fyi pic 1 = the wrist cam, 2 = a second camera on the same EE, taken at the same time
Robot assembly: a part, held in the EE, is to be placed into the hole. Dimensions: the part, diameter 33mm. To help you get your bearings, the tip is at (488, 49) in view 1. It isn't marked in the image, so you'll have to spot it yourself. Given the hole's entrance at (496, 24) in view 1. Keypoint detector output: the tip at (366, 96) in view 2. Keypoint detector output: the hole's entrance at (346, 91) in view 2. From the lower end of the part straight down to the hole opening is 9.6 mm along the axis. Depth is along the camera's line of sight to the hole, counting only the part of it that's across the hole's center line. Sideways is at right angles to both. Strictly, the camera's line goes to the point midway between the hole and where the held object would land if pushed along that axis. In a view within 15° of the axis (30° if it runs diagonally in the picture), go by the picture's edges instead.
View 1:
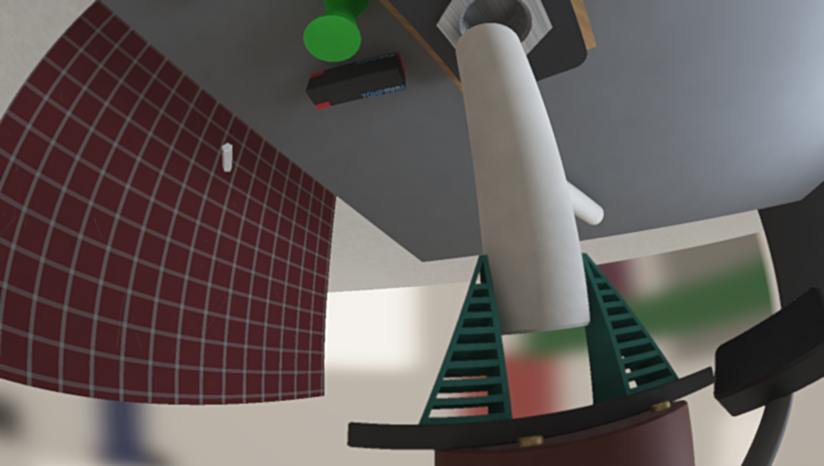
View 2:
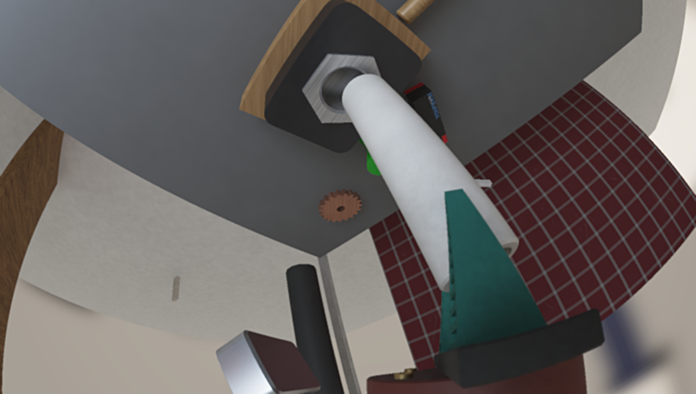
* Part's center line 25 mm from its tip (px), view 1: (497, 82)
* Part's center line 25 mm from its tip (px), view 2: (379, 114)
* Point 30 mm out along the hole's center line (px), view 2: (357, 112)
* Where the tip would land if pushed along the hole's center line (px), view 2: (362, 90)
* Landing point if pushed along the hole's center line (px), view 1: (485, 39)
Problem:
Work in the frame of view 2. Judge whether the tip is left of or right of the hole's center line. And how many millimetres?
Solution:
9.5 mm right
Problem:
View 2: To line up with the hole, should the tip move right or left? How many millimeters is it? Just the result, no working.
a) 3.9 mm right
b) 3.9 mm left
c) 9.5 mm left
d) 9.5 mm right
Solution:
c
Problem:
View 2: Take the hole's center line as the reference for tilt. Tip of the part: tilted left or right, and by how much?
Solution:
Left by 3°
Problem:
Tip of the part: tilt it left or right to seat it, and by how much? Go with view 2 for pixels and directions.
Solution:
Right by 3°
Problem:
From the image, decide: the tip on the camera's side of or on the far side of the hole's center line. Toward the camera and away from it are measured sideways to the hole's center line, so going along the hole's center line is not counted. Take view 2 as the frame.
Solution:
Far side
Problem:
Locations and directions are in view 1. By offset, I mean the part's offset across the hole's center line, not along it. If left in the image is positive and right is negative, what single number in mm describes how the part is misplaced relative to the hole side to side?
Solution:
+8.2 mm
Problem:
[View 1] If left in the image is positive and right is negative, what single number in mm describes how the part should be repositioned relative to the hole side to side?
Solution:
-8.2 mm
